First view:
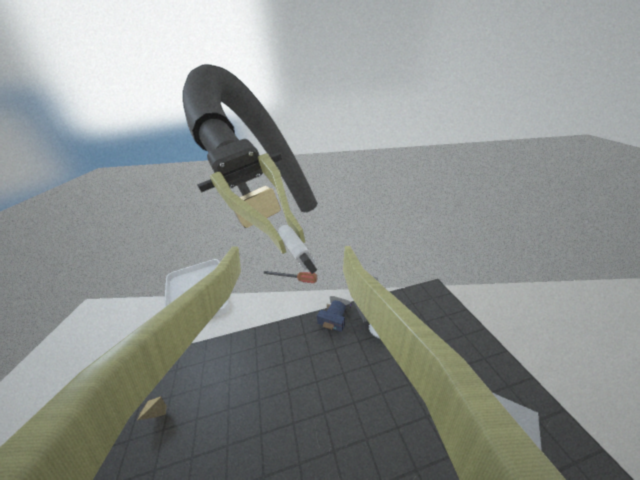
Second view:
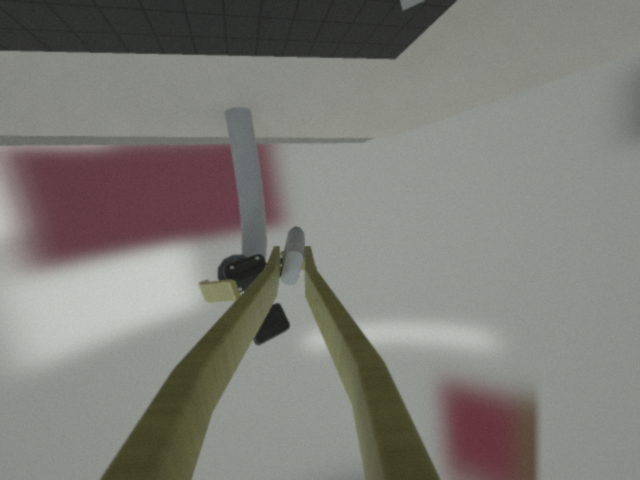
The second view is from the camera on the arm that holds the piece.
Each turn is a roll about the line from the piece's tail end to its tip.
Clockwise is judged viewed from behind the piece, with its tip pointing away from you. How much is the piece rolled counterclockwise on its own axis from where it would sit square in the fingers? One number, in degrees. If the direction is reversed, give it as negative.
-13
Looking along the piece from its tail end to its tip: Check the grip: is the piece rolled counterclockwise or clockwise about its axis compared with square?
clockwise
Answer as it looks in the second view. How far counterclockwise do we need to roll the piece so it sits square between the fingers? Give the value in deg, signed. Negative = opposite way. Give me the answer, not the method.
13
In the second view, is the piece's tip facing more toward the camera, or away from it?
away
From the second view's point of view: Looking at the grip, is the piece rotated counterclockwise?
no
